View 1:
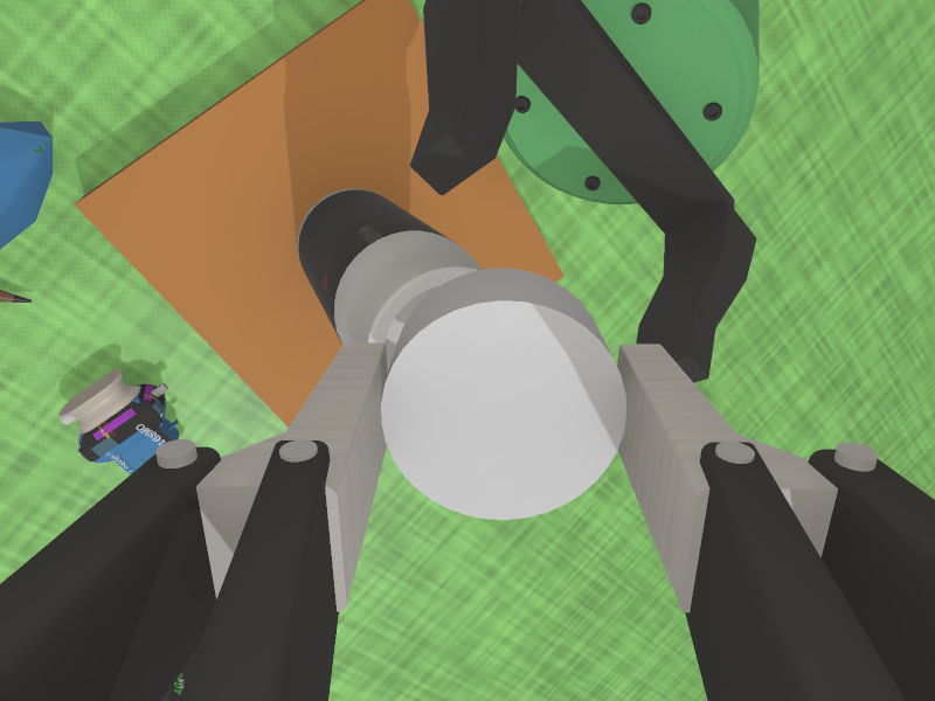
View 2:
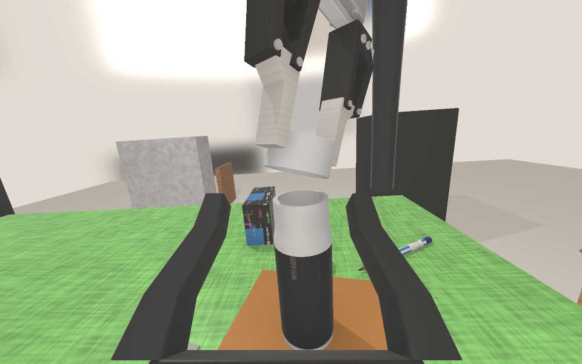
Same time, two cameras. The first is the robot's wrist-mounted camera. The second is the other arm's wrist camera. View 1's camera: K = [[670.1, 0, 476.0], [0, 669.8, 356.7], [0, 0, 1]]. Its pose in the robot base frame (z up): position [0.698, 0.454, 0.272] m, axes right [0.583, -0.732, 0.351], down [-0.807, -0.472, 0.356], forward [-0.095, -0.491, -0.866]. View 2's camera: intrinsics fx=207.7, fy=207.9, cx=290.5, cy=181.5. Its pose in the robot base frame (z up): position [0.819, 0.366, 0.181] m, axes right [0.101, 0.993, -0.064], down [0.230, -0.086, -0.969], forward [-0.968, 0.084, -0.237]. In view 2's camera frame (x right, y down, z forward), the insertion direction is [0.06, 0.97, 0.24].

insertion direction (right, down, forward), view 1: [-0.35, -0.36, 0.87]
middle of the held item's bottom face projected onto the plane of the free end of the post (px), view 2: (297,198)
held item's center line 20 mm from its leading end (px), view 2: (301,142)
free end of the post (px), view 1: (451,350)
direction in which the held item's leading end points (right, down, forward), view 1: [0.00, -0.38, 0.92]

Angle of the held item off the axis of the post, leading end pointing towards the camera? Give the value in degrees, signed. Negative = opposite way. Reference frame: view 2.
15
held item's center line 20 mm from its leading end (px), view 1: (503,414)
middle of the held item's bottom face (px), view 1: (499,370)

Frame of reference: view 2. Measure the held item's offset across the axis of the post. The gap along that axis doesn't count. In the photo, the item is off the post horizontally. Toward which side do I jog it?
The right side

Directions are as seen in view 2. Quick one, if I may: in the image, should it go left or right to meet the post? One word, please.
right
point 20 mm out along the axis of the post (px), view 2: (298,168)

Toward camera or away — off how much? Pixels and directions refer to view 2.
4.4 mm toward the camera.

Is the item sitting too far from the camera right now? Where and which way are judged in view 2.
No
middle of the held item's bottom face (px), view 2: (296,172)
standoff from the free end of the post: 18.3 mm
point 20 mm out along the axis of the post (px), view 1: (482,384)
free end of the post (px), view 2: (300,196)
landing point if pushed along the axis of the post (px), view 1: (469,341)

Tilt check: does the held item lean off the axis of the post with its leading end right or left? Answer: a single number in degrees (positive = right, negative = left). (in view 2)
-14

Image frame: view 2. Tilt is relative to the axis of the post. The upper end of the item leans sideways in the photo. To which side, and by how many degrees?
Right, 14°

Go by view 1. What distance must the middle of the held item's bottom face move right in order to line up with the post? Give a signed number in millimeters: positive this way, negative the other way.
-4.5
